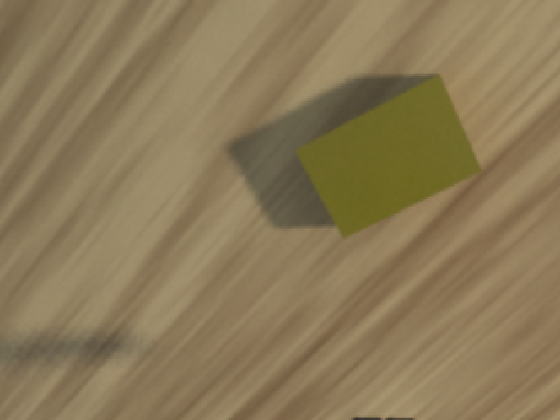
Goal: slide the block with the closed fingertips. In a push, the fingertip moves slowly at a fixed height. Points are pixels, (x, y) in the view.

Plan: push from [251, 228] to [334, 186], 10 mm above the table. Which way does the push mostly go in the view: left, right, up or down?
right

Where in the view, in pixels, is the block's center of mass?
[390, 157]

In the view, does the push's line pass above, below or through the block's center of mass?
Through it

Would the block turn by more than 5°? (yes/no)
no
